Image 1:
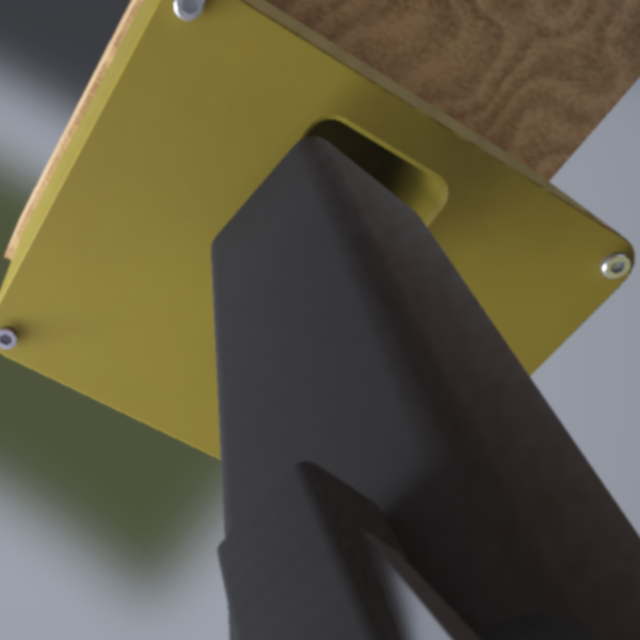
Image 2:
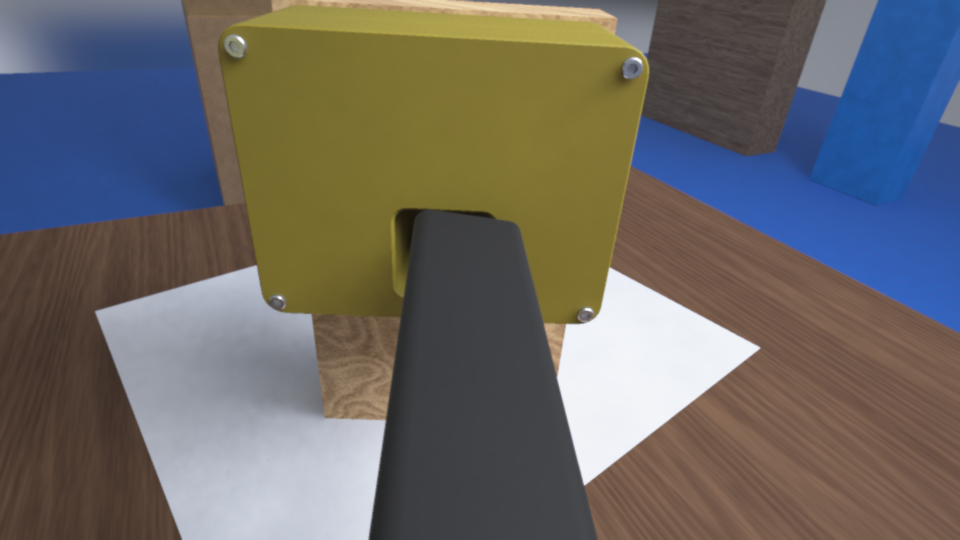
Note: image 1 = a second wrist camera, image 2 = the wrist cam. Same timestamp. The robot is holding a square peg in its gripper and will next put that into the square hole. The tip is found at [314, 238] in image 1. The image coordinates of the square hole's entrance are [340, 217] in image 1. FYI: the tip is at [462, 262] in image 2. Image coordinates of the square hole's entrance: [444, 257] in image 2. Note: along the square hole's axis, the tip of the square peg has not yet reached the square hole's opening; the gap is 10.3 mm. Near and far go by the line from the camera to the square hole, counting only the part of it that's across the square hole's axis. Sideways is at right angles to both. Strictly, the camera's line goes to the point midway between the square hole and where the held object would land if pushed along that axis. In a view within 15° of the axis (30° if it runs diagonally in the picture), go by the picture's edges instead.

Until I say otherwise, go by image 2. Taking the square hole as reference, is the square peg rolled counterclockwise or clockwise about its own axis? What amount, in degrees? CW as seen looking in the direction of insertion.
clockwise, 7 degrees

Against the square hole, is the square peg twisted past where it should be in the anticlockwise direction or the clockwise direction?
clockwise

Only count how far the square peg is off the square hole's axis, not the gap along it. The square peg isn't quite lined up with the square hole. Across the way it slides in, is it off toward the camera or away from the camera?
toward

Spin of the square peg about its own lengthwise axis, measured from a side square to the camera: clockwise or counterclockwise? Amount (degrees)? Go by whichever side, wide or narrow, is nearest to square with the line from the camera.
clockwise, 11 degrees

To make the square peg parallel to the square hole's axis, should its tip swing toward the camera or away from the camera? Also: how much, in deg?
toward, 1 degree

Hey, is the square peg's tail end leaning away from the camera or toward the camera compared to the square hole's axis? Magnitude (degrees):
toward, 1 degree

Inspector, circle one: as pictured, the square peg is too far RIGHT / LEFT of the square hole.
Right
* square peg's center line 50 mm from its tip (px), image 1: [358, 366]
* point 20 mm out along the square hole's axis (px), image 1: [362, 254]
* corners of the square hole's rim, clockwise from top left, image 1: [324, 111], [452, 189], [355, 310], [234, 244]
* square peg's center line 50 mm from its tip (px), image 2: [465, 367]
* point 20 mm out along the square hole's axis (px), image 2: [440, 290]
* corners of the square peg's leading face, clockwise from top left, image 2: [416, 207], [523, 223], [502, 311], [404, 299]
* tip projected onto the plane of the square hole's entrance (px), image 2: [462, 246]
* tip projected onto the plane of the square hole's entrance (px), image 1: [305, 220]
